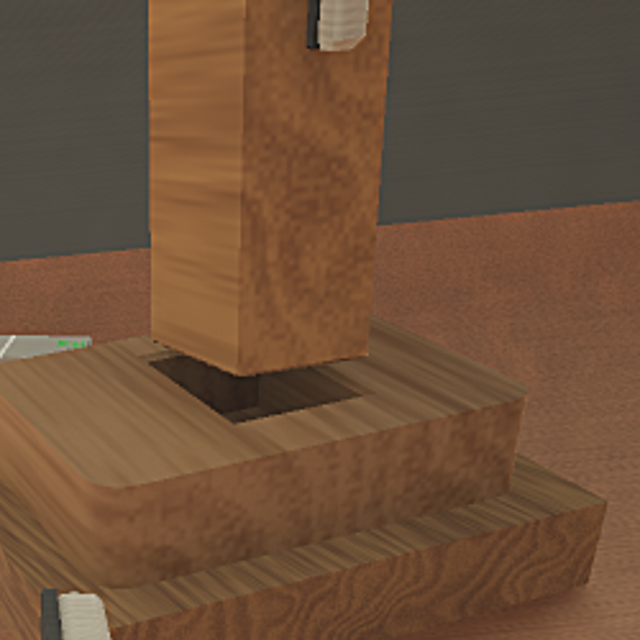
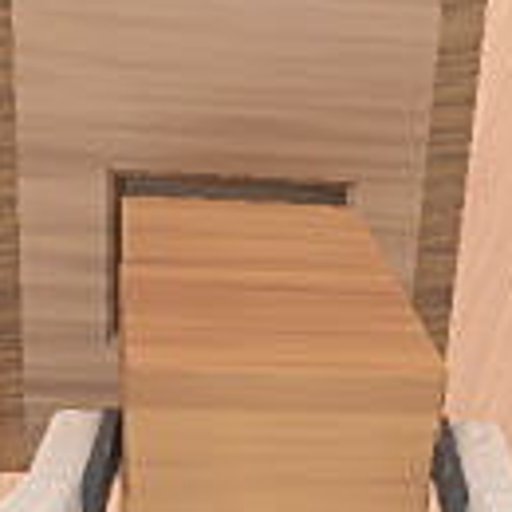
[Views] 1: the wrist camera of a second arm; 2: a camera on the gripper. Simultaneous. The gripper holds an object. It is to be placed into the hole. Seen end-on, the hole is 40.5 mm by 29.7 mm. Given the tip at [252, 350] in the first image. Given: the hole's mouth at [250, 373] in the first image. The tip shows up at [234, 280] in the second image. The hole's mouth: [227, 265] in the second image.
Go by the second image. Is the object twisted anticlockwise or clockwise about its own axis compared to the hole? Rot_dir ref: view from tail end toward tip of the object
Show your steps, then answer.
Across its tip, its midline runs from [125, 276] to [341, 284]
Matched to the hole, that would run from [125, 278] to [342, 281]
So it's rolled about 2° clockwise
So: Clockwise

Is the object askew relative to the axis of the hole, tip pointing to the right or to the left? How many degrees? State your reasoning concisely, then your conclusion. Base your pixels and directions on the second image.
Tip at [234, 280]
50 mm back along its center line: [265, 406]
If it were straight, that would be at [220, 391]
The difference has a component of 47.2 px to the right
At about 7.2 px/mm, that's 47.2 / 7.2 = 6.6 mm
Its tail end leans asin(6.6 / 50) = 8° that way, so its tip points to the left
So: 8° left

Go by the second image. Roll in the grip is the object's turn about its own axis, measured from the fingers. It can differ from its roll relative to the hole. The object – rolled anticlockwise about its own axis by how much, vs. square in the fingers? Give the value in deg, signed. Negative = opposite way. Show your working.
Across its tip, its midline runs from [125, 276] to [341, 284]
Square in the fingers, that would run from [125, 282] to [342, 278]
So it's rolled about 3° clockwise
So: -3

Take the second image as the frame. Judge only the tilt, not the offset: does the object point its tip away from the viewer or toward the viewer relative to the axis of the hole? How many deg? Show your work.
Tip at [234, 280]
50 mm back along its center line: [265, 406]
If it were straight, that would be at [220, 391]
The difference has a component of 10.0 px away from the viewer
At about 6.62 px/mm, that's 10.0 / 6.62 = 1.5 mm
Its tail end leans asin(1.5 / 50) = 2° that way, so its tip points toward the viewer
So: 2° toward

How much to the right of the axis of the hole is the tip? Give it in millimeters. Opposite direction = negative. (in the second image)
1.6

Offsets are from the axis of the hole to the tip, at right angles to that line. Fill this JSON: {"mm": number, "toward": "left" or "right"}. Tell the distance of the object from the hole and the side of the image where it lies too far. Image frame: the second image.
{"mm": 1.6, "toward": "right"}
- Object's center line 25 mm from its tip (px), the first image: [256, 226]
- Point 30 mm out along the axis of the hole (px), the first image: [258, 229]
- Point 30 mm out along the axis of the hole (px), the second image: [218, 322]
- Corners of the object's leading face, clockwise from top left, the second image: [127, 199], [350, 209], [333, 355], [122, 348]
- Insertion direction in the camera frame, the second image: [0.01, -0.41, 0.91]
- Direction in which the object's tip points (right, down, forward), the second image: [-0.12, -0.45, 0.88]
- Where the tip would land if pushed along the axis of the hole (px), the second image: [235, 272]
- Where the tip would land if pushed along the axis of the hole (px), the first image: [251, 370]
